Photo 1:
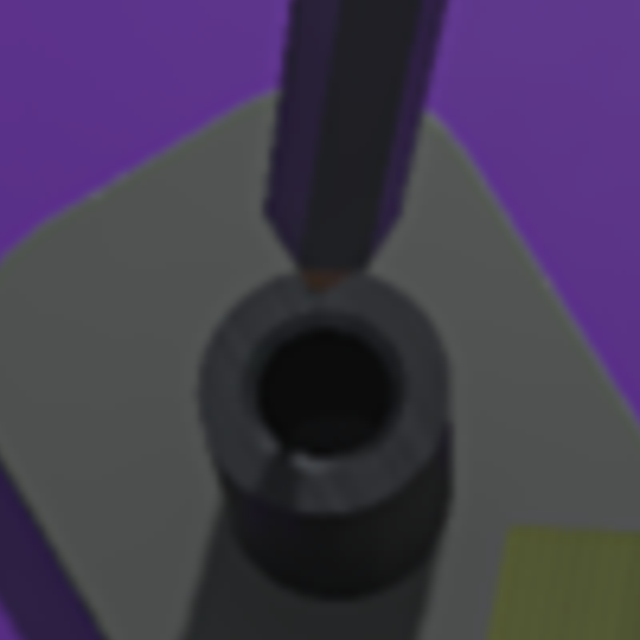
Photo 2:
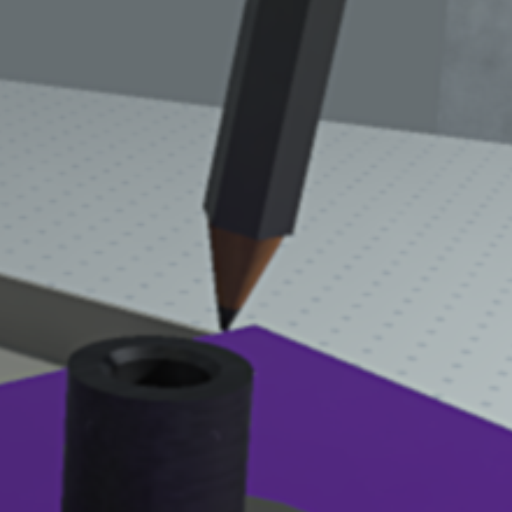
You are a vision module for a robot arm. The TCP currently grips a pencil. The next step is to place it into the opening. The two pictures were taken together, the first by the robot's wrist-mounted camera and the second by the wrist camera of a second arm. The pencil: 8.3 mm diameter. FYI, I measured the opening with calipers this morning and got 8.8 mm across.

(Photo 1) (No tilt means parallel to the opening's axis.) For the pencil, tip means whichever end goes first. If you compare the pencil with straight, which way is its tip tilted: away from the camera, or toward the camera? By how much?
Toward the camera, 5.6 degrees
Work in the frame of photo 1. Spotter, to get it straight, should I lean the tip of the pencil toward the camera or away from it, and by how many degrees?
Away from the camera, 5.6°
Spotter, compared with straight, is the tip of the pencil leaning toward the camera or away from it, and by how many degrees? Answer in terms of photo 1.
Toward the camera, 5.6°
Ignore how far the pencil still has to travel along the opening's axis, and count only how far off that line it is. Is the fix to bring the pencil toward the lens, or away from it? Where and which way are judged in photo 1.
Toward the lens, 5.3 mm.
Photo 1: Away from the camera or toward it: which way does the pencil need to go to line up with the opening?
toward
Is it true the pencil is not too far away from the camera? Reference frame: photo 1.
No
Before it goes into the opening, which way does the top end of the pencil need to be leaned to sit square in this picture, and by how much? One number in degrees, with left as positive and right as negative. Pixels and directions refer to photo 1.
7.9°
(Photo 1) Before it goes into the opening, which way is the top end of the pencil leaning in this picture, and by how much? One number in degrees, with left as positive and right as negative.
-7.9°
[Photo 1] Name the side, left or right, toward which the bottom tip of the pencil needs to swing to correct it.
right
